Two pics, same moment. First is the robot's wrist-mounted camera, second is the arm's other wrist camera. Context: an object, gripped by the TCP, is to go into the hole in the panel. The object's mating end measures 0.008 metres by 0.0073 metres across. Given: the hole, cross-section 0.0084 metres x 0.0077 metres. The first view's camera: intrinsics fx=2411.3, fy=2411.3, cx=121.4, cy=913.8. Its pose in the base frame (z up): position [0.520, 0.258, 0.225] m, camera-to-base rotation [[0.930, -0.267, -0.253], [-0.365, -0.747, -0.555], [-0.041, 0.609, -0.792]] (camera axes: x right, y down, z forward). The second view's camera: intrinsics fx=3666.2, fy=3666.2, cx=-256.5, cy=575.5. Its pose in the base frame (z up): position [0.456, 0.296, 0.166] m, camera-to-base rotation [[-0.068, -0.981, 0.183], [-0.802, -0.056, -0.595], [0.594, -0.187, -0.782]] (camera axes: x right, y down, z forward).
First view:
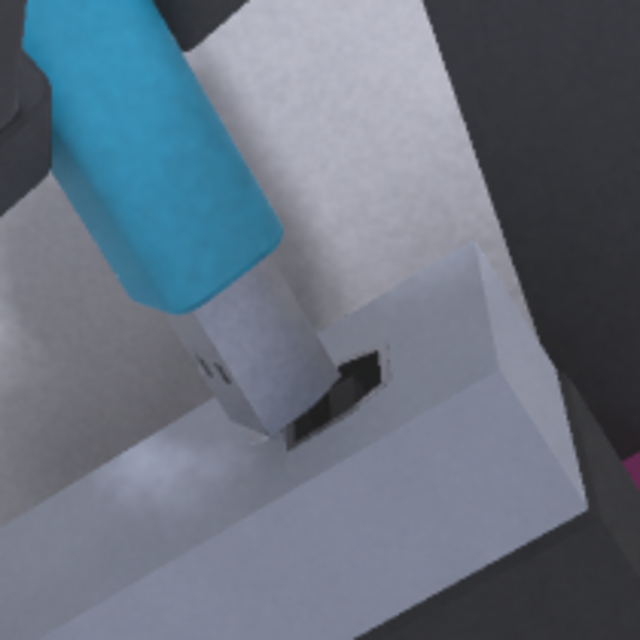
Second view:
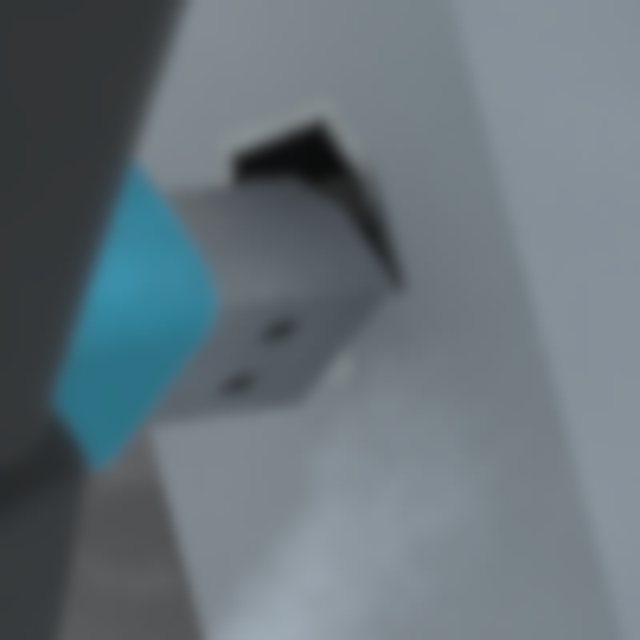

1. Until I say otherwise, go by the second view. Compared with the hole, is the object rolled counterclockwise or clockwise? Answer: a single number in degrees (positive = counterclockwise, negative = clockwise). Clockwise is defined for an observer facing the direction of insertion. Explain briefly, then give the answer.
Across its tip, its midline runs from [265, 222] to [351, 346]
Matched to the hole, that would run from [289, 203] to [326, 364]
So it's rolled about 27° counterclockwise
=> 27
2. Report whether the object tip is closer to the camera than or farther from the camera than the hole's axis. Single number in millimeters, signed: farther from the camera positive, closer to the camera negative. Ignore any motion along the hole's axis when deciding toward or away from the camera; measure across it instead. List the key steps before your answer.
The second view: tip at [308, 283], hole at [298, 217]
The first view: tip at [289, 402], hole at [336, 392]
Let g be the gap along the axis, d the offset away from the second view's camera, and s the offset downward in the second view
s ≈ 3.0 mm
In the second view it looks 0.0 mm out along the axis: 0.67 g + 0.74 d - 0.01 s = 0.0
In the first view it looks 1.5 mm out along the axis: 0.93 g + 0.36 d + 0.13 s = 1.5
Solving: g = 1.8 mm, d = -1.6 mm
=> -1.6
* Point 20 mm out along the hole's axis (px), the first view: [190, 178]
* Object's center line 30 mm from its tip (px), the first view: [78, 54]
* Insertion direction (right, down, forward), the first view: [0.57, 0.67, 0.48]
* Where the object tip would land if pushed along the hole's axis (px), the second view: [334, 279]
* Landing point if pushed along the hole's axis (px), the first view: [301, 420]
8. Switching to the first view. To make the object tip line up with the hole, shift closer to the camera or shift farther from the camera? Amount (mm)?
Farther, 0.4 mm
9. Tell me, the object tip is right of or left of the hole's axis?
Left
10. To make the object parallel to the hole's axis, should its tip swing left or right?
Right
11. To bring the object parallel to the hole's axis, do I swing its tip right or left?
Right
